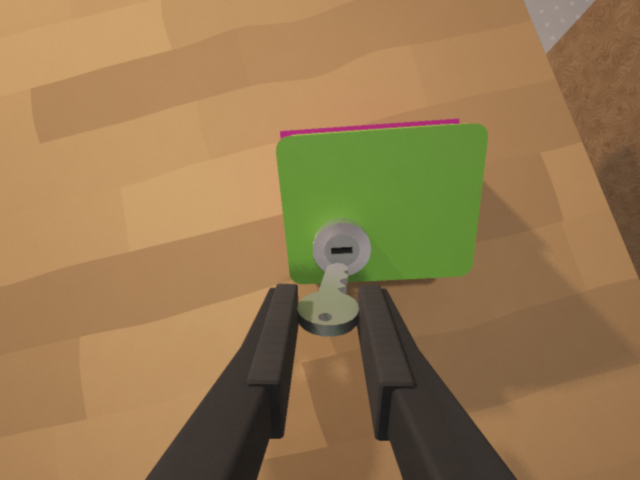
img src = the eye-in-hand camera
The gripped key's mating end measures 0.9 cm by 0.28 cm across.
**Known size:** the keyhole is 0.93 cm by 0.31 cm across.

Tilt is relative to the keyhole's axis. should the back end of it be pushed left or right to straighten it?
right
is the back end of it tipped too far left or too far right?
left
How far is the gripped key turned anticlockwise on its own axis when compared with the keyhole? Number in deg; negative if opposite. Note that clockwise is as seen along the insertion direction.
-4
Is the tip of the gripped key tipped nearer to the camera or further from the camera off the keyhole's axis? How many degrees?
further, 1°
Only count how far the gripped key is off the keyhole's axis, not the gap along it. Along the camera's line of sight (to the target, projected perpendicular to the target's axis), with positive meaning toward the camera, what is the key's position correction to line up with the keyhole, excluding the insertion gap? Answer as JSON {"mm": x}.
{"mm": 3}
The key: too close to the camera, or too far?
Too far
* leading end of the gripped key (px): [339, 266]
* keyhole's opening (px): [341, 250]
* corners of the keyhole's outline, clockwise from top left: [330, 247], [352, 246], [352, 253], [331, 254]
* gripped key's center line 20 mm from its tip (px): [333, 291]
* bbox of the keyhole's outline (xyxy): [330, 246, 352, 254]
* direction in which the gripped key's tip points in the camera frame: [0.17, -0.34, 0.93]
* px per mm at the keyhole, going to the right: 2.3
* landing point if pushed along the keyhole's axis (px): [338, 256]
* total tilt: 9°
